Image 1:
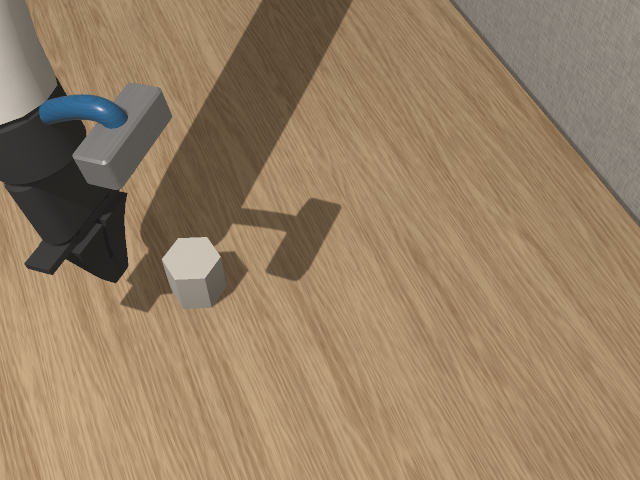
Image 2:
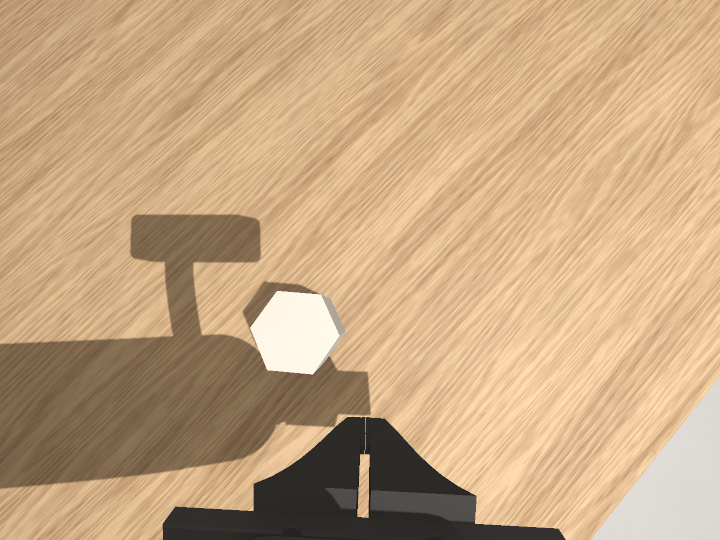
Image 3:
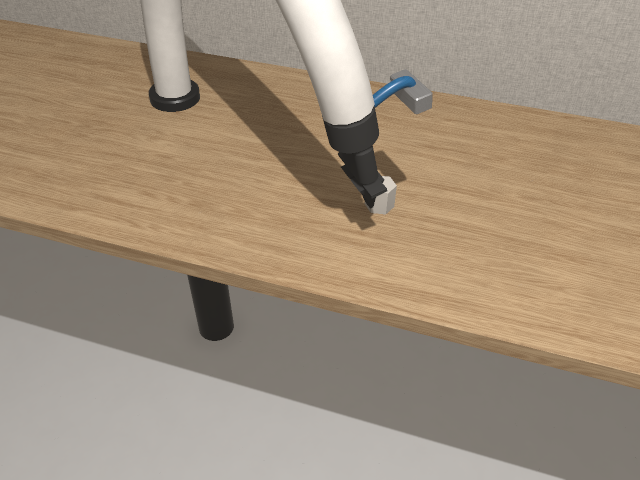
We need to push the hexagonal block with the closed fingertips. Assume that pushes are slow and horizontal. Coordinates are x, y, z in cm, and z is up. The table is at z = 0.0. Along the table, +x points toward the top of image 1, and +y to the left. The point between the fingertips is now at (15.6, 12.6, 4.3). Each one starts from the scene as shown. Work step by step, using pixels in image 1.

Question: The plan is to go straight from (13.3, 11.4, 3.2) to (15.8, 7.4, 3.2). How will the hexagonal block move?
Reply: Center of mass: (195, 273)
Path: (134, 309) to (192, 280)
Looking along the push, its line passes 1.3 cm right of the center of mass.
Pushing on the right turns it counterclockwise.
Answer: It slides, and turns counterclockwise by about 25° (seen from above).

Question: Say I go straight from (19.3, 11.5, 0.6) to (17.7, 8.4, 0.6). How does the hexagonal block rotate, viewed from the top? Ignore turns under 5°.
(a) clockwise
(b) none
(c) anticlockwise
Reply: Center of mass: (195, 273)
Path: (150, 262) to (186, 278)
The line of the push goes through the center of mass.
That leaves almost no lever to turn it.
Answer: b
